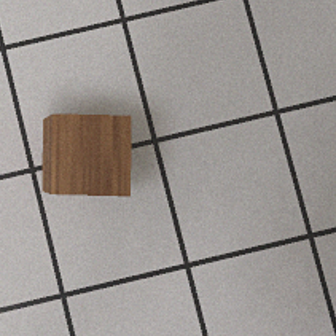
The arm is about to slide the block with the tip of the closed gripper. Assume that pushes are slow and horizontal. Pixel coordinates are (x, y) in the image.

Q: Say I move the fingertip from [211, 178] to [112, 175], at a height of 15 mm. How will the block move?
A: It slides, and turns clockwise by about 30° (seen from above).
